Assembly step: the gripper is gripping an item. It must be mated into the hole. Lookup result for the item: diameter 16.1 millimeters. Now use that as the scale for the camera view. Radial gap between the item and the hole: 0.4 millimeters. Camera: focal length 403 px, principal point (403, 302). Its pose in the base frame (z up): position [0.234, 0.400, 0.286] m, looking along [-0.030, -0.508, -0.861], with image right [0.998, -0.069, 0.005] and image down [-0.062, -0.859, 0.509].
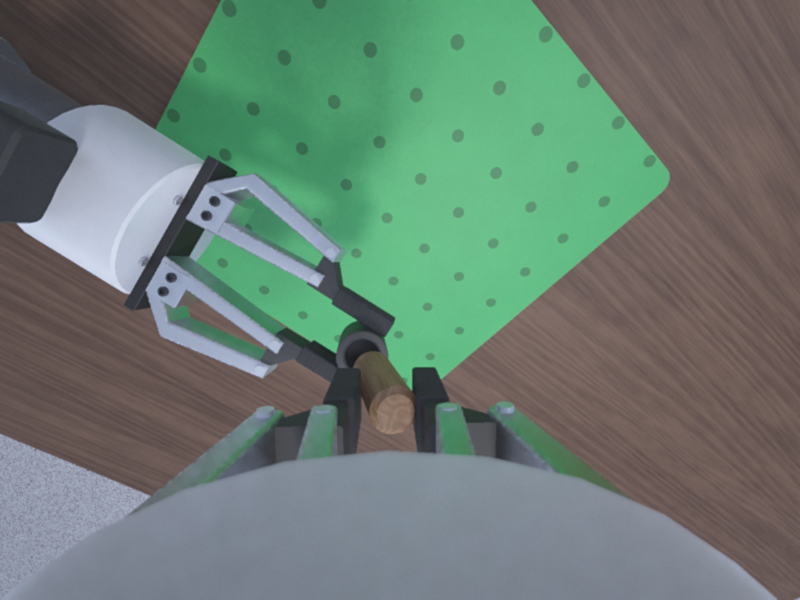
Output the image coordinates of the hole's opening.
(362, 356)
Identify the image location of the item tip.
(371, 368)
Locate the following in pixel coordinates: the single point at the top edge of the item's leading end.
(371, 354)
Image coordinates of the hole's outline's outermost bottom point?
(362, 373)
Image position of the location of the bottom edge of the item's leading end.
(371, 382)
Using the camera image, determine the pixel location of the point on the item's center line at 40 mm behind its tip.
(392, 407)
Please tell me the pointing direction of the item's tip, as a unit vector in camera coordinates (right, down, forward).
[-0.25, -0.15, 0.96]
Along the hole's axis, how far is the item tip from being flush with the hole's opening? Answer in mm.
25 mm
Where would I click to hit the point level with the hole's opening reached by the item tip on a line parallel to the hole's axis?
(370, 353)
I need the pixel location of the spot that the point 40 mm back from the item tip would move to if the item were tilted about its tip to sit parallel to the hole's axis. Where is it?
(374, 404)
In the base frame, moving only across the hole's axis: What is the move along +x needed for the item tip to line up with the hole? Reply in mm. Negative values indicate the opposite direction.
-4
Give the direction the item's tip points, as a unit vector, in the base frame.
[-0.27, -0.34, -0.90]
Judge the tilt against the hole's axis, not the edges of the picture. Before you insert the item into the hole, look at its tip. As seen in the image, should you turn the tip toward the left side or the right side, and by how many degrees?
The right side, 8 degrees
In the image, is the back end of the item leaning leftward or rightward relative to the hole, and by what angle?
Rightward, 8°
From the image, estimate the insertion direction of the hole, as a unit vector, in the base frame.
[-0.12, -0.38, -0.92]
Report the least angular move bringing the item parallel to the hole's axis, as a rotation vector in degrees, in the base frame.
[-2, -8, 3]
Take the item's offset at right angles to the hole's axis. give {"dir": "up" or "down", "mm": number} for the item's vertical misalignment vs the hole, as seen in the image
{"dir": "up", "mm": 2}
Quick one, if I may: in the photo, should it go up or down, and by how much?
Down, 2 mm
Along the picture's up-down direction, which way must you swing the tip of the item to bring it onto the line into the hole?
Downward
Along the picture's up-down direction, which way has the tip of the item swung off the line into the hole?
Upward
